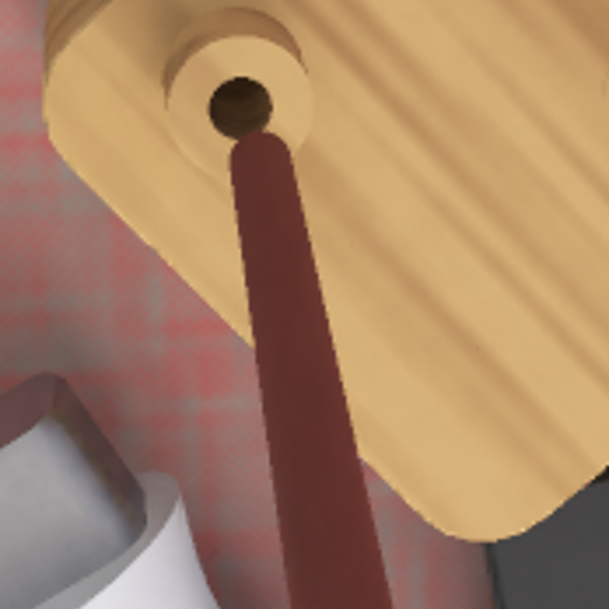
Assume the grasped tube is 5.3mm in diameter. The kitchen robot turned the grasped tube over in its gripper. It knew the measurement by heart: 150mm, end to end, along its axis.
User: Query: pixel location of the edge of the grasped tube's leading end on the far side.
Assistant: (266, 190)
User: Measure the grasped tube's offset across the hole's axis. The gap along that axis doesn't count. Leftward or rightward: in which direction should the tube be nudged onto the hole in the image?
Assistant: Leftward
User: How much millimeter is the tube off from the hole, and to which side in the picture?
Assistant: 0.6 mm to the right
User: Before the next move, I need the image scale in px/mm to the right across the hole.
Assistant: 10.8
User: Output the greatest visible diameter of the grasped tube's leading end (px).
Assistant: 63 px
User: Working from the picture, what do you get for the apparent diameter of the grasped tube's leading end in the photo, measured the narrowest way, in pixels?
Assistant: 60 px
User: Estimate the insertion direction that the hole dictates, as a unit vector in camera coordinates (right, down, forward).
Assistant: [0.04, -0.43, 0.90]
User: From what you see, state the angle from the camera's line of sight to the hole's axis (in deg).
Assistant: 15°
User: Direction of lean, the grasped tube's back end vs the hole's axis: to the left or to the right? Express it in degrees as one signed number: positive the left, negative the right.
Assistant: 1
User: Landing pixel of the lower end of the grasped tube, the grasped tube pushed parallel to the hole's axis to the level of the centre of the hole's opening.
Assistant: (245, 97)
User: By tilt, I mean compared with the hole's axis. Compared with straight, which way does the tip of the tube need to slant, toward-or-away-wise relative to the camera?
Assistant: Toward the camera
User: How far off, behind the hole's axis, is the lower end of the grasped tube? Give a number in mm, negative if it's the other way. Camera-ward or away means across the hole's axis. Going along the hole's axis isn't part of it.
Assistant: -0.9
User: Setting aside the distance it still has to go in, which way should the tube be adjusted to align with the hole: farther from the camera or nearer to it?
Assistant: Farther
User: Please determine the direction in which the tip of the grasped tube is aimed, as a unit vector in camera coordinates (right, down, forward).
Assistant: [0.06, -0.40, 0.91]
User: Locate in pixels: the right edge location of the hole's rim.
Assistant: (271, 100)
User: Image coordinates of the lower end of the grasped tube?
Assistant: (260, 161)
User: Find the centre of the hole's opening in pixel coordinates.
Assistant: (240, 108)
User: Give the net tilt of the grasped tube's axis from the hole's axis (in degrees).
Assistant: 2°
